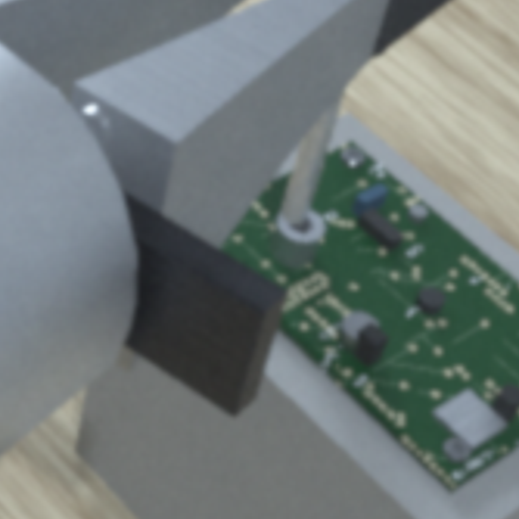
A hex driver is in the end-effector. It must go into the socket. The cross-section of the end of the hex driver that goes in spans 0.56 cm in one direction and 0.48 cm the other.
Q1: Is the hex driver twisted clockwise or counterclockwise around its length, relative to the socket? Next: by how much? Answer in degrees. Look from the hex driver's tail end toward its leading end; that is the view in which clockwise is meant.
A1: Hard to tell from this view: probably between 17° clockwise and 24° counterclockwise. A closer look or another angle would help.
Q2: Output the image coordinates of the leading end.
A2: [293, 217]
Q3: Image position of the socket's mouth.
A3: [301, 224]
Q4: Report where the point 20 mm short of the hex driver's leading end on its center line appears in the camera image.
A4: [316, 139]
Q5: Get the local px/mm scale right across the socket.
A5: 4.7
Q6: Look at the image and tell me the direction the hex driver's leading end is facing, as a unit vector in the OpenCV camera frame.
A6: [-0.08, 0.61, 0.79]
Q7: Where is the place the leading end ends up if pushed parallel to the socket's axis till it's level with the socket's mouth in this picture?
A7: [288, 230]
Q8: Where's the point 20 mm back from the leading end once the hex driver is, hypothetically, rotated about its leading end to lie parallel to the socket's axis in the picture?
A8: [316, 143]
